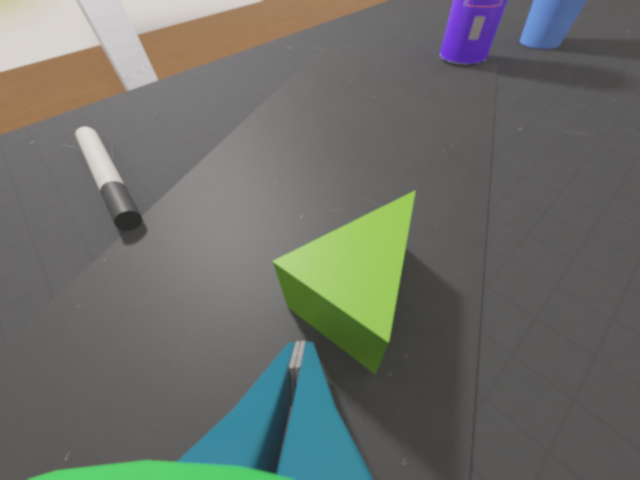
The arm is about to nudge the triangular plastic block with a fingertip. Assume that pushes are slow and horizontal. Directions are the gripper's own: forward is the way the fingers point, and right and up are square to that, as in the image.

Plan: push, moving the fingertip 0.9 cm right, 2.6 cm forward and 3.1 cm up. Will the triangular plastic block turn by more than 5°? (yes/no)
yes

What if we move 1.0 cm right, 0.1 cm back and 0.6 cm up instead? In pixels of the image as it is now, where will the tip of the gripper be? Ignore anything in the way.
(323, 344)
